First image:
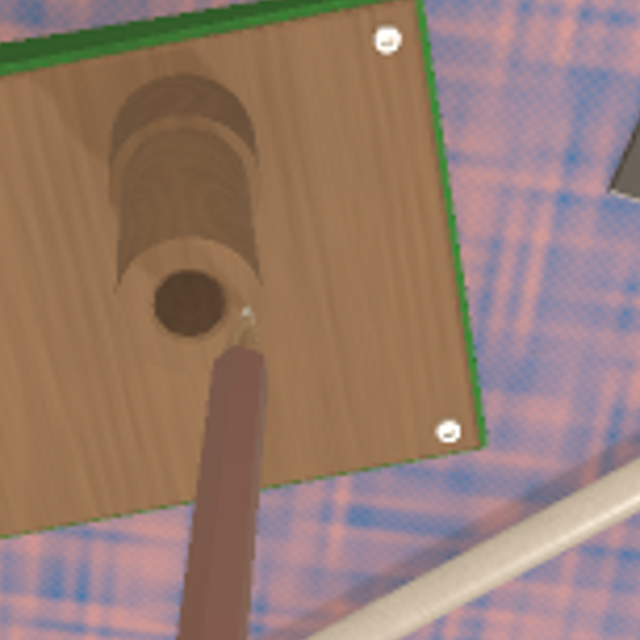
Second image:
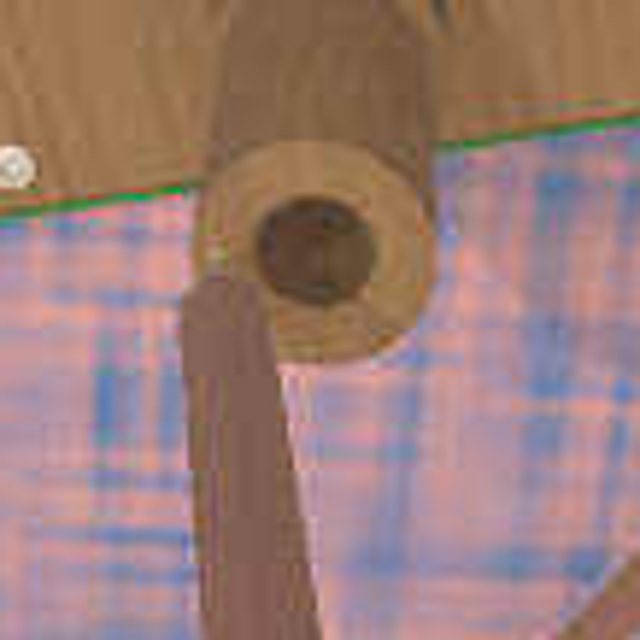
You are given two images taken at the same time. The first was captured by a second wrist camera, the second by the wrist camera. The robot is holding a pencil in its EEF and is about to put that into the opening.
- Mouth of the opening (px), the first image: (189, 306)
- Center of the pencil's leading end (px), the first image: (247, 308)
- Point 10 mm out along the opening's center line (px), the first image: (190, 339)
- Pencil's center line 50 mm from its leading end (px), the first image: (223, 536)
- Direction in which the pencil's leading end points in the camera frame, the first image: [0.04, -0.51, 0.86]
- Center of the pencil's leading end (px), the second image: (217, 252)
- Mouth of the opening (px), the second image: (315, 257)
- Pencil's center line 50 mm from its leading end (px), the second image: (247, 505)
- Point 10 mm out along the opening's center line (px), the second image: (311, 308)
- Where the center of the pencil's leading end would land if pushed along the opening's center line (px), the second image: (217, 251)
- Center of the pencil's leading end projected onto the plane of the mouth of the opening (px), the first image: (247, 308)

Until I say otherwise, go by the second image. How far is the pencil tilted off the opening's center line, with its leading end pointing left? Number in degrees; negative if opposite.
5

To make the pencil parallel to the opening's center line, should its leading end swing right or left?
Right

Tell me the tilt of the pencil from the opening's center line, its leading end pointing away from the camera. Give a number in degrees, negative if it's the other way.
5

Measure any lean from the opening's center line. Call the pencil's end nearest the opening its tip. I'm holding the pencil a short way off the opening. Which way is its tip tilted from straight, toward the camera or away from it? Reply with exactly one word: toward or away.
away

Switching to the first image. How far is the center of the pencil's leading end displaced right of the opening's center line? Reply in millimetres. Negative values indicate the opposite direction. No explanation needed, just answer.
7.7

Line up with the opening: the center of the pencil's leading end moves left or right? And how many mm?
Left, 7.7 mm
